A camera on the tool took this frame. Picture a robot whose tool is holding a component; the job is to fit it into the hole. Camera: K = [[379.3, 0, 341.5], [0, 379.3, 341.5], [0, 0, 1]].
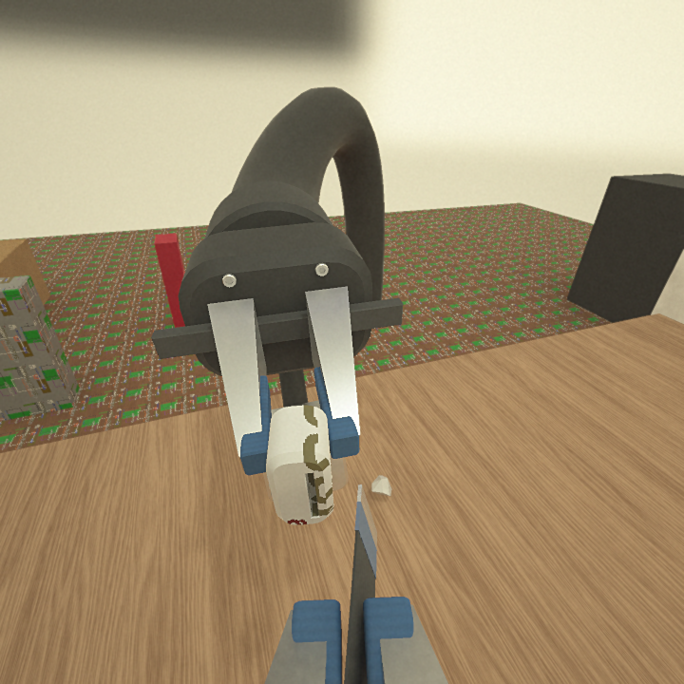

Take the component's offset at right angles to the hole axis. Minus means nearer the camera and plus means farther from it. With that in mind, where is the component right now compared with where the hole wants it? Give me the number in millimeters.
-4 mm

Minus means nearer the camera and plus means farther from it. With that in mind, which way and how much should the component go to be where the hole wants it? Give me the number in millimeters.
+4 mm

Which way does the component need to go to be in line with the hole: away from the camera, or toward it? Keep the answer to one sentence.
It needs to go away from the camera.

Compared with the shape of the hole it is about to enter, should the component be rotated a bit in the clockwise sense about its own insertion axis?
Yes

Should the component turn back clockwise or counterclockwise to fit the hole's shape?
clockwise

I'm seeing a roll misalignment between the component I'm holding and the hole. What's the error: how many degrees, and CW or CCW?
12° CCW

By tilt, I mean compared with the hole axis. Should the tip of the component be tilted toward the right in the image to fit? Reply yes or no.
no

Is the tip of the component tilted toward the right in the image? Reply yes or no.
yes

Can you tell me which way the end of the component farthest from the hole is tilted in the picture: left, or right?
Left

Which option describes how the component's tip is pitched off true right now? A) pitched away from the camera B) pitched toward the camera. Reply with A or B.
A

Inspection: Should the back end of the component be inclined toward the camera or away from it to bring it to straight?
The back end should be inclined 4° away from the camera.

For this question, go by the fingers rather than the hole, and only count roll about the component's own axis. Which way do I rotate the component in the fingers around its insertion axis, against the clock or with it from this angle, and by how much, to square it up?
With the clock, 12°

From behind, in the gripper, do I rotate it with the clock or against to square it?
with

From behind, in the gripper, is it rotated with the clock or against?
against

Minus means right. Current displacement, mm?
-12 mm

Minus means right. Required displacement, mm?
12 mm

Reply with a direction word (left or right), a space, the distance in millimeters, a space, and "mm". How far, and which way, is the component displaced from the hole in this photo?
right 12 mm
